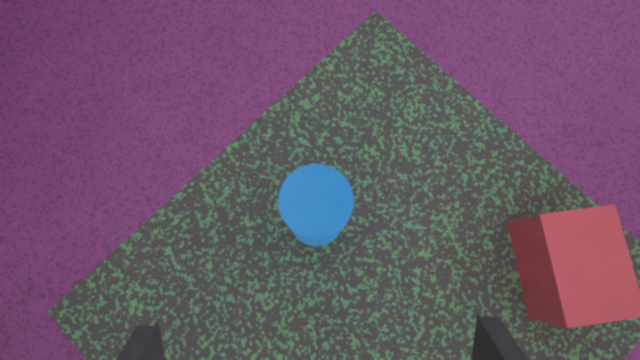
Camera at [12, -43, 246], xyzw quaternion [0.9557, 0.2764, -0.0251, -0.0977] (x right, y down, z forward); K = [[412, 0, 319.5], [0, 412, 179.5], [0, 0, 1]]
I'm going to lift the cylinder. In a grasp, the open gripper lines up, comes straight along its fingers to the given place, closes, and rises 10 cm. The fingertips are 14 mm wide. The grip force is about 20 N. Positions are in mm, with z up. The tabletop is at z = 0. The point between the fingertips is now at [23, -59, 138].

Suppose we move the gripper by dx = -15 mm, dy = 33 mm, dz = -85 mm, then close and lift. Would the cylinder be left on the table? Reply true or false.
false
